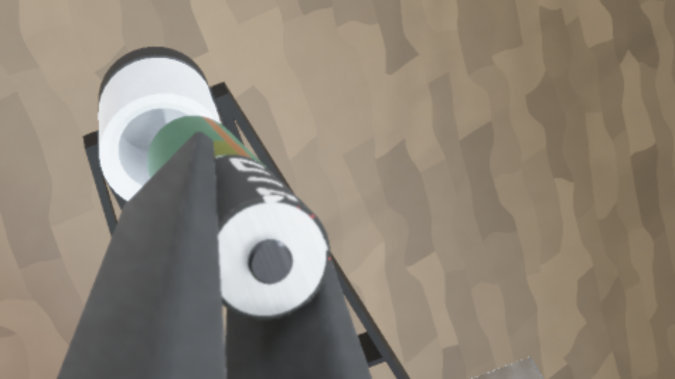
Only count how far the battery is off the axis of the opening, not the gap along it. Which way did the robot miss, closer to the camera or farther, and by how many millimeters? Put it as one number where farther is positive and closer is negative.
-6.7 mm
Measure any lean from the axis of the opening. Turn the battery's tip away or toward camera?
toward
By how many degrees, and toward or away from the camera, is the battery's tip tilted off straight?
10 degrees, away from the camera.
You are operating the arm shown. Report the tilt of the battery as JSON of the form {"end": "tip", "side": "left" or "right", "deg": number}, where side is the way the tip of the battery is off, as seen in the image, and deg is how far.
{"end": "tip", "side": "left", "deg": 6}
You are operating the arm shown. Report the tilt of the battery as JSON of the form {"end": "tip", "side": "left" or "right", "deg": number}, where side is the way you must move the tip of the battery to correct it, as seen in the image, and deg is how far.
{"end": "tip", "side": "right", "deg": 6}
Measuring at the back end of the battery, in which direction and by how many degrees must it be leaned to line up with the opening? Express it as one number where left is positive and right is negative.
+6°
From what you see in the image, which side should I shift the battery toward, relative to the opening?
The left
